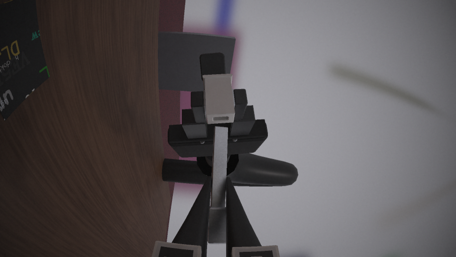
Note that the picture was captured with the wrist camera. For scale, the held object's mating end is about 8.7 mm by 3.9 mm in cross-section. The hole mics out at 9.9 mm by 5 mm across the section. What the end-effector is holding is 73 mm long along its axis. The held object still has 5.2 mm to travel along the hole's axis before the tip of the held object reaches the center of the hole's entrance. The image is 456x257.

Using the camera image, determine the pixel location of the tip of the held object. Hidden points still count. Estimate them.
(221, 127)
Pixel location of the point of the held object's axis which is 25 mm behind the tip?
(219, 165)
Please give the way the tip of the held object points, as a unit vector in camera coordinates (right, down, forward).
[0.03, -0.95, 0.31]
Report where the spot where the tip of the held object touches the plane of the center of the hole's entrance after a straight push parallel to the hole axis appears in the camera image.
(220, 120)
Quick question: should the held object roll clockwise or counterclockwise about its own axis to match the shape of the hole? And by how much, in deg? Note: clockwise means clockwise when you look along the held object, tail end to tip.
Can't tell exactly from this view: somewhere between 6 deg clockwise and 29 deg counterclockwise. I'd look again from closer, or from another side.
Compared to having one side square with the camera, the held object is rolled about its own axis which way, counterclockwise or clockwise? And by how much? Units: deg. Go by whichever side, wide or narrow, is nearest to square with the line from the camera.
Can't tell exactly from this view: somewhere between 21 deg clockwise and 15 deg counterclockwise. I'd look again from closer, or from another side.
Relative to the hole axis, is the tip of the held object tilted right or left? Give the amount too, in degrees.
right, 7 deg
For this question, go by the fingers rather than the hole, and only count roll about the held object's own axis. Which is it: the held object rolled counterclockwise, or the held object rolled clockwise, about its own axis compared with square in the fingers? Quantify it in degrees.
Hard to tell from this view: somewhere between 18 deg clockwise and 17 deg counterclockwise. I'd look again from closer, or from another side.
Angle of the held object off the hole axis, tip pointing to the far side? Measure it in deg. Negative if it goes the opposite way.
-6
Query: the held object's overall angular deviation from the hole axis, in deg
10 deg
